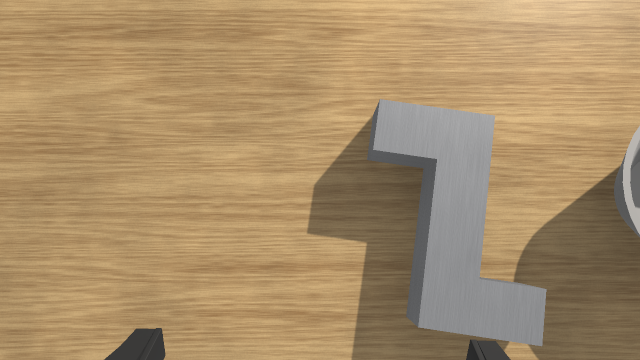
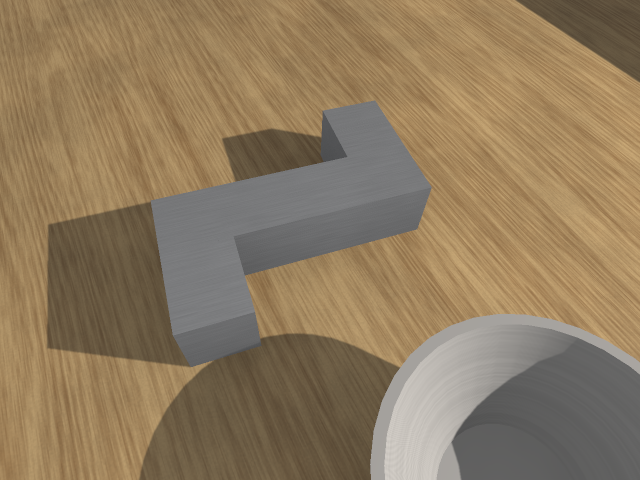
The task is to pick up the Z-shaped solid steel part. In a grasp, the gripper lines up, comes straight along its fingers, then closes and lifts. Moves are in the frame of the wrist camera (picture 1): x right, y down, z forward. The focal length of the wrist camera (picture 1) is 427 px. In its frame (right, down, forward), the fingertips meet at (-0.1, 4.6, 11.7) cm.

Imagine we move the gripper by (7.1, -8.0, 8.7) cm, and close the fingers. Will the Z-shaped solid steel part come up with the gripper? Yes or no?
No

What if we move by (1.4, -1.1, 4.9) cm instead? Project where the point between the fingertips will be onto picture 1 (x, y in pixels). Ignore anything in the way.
(354, 267)

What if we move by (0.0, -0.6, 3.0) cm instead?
(316, 294)

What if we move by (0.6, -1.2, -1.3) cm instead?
(338, 319)

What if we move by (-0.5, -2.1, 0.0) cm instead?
(296, 269)

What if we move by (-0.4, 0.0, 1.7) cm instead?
(302, 325)

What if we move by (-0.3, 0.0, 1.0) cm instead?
(306, 333)

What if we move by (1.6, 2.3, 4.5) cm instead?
(359, 359)
